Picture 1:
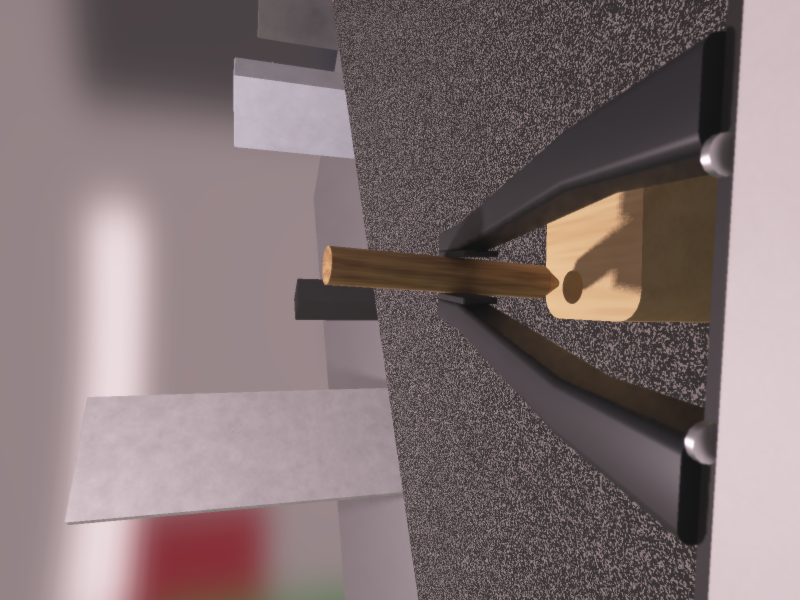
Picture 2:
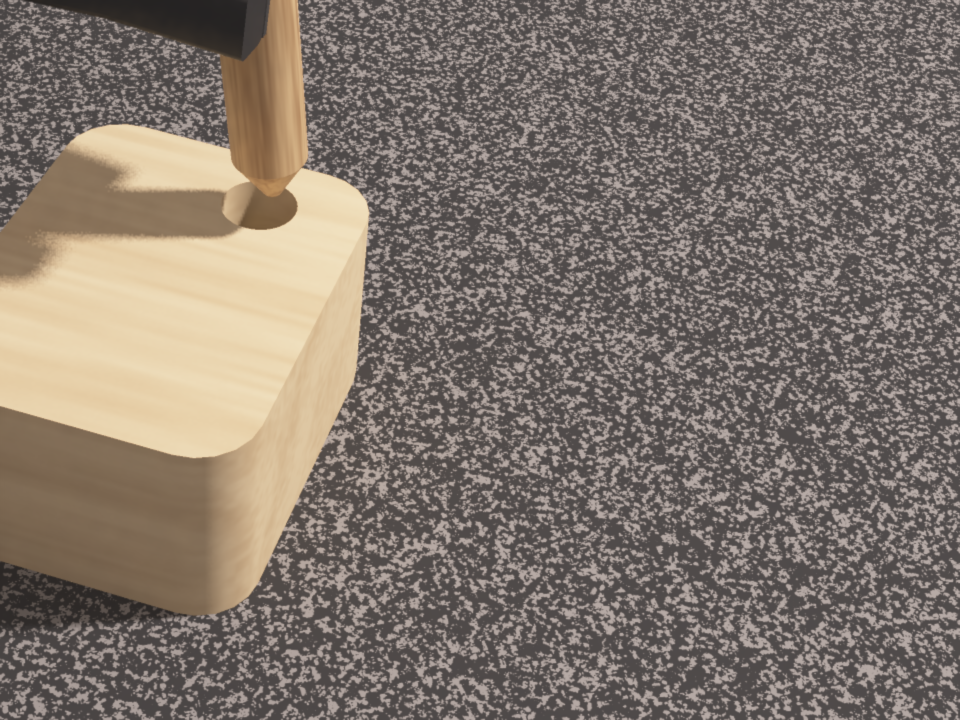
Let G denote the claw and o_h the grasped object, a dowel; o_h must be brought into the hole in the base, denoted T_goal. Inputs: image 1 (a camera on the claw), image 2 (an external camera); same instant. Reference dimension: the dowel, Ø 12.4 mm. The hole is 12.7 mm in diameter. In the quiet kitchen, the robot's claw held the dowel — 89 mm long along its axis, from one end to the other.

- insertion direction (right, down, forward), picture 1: [0.96, 0.02, 0.29]
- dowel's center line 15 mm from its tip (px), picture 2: [266, 116]
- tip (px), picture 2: [272, 190]
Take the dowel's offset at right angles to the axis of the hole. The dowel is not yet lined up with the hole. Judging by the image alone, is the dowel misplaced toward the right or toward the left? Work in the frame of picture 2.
Toward the right
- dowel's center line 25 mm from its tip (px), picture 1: [500, 278]
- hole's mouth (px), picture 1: [572, 287]
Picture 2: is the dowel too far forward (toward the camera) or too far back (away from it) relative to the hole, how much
too far forward, 2 mm
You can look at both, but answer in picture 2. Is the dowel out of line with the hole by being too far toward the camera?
Yes
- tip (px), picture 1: [556, 283]
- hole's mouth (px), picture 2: [259, 205]
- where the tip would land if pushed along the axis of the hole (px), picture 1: [568, 283]
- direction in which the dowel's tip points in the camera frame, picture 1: [0.93, 0.05, 0.37]
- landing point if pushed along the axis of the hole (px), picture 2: [272, 213]
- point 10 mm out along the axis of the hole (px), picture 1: [549, 286]
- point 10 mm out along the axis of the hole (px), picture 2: [260, 157]
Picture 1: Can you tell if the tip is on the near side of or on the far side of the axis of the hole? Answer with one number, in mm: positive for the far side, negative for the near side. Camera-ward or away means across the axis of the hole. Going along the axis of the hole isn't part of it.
3
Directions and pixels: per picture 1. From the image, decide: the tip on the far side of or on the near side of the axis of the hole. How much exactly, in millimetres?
3 mm to the far side
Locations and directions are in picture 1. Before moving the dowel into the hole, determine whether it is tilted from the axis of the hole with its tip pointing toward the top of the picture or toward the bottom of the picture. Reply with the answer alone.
down
